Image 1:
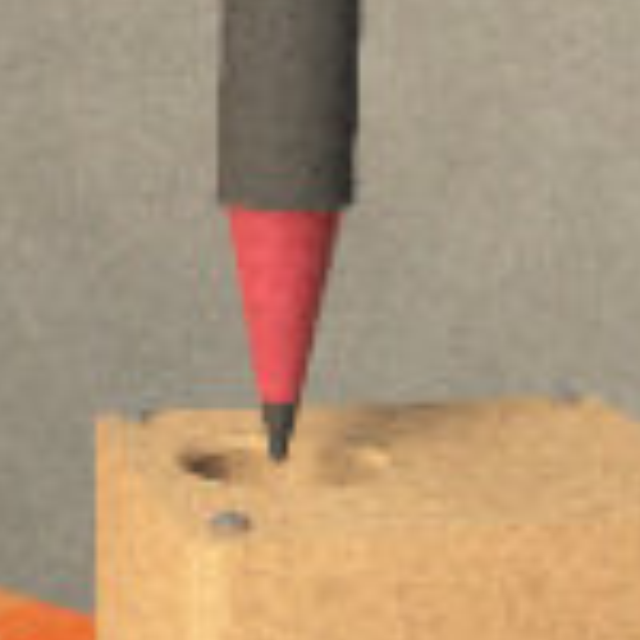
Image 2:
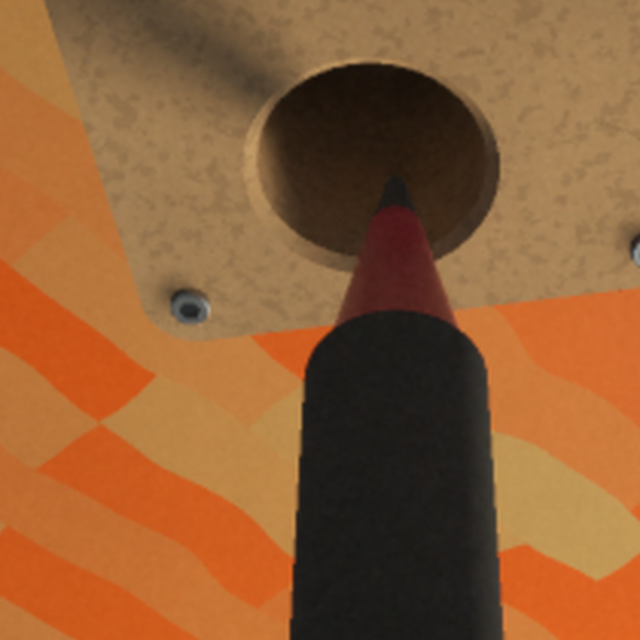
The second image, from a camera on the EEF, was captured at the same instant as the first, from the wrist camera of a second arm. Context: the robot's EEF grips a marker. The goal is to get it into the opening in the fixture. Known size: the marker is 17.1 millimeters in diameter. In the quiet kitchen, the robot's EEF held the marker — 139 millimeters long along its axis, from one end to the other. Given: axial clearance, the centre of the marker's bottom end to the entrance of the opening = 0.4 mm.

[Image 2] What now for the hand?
It's lined up and straight, so push it straight in.
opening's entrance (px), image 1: (283, 460)
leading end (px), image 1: (278, 462)
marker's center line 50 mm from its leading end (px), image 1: (289, 64)
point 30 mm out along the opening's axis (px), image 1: (289, 226)
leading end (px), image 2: (395, 181)
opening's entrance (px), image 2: (371, 171)
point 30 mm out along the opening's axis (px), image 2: (369, 351)
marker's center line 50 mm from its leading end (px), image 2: (396, 511)
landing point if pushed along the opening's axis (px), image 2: (395, 179)
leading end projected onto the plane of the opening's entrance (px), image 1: (278, 465)

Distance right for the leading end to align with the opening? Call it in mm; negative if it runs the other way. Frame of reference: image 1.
0.6

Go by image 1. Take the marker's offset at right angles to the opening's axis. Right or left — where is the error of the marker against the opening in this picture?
Left
